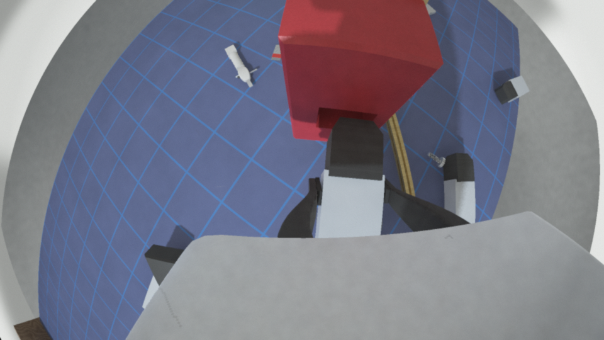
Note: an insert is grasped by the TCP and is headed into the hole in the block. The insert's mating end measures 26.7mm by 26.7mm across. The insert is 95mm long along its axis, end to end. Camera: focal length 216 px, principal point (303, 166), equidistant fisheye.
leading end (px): (353, 124)
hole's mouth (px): (343, 121)
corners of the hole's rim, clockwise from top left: (318, 107), (378, 114), (362, 132), (315, 127)
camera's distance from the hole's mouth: 12.4 cm
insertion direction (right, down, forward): [0.09, -0.98, 0.15]
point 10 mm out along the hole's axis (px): (343, 138)
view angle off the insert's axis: 69°
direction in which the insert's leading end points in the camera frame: [0.09, -0.98, 0.15]
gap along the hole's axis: 1.3 mm

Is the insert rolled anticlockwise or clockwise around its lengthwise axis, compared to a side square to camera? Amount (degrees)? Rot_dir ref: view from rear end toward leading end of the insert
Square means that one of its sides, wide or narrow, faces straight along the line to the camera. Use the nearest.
clockwise, 12°

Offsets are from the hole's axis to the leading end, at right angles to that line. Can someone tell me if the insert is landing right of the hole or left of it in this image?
It's landing right of it.

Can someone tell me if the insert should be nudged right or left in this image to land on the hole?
It should be nudged left.
